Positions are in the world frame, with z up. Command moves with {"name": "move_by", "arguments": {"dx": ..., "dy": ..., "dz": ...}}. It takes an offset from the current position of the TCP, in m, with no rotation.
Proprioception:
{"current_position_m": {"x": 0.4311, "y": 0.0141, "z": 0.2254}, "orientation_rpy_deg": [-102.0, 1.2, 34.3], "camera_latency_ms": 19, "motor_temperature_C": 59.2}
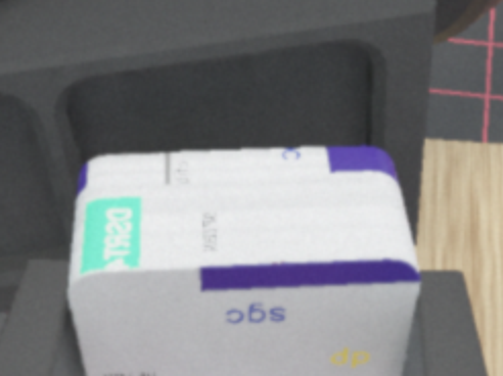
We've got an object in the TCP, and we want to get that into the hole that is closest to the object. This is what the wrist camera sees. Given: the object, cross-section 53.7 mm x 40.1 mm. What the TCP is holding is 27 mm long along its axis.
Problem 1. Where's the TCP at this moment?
{"x": 0.4311, "y": 0.0141, "z": 0.2254}
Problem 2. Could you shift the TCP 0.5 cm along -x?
{"name": "move_by", "arguments": {"dx": -0.0050, "dy": 0.0000, "dz": 0.0000}}
